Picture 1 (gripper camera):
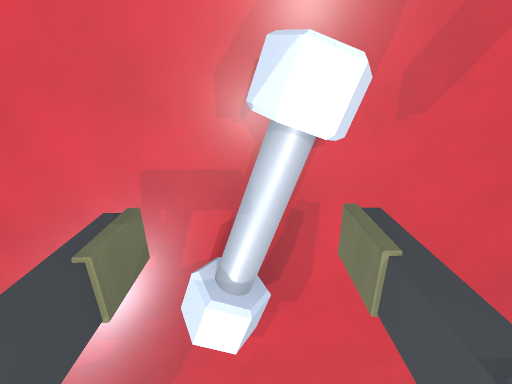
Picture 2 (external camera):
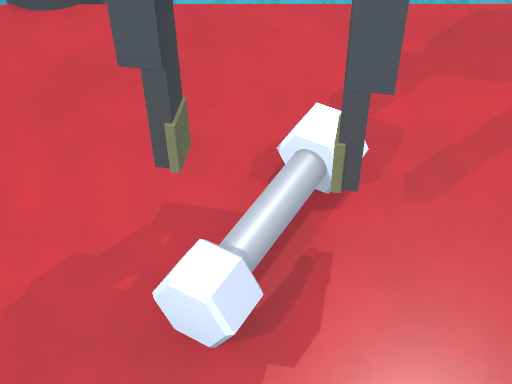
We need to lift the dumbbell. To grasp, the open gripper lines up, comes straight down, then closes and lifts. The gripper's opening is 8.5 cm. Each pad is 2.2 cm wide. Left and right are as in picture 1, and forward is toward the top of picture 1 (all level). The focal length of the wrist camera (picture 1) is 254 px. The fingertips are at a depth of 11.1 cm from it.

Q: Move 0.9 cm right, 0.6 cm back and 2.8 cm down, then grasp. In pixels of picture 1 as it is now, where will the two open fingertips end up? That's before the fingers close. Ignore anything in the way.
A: (184, 216) and (338, 213)

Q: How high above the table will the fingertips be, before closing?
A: 2.5 cm

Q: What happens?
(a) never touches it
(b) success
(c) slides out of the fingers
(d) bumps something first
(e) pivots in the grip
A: c
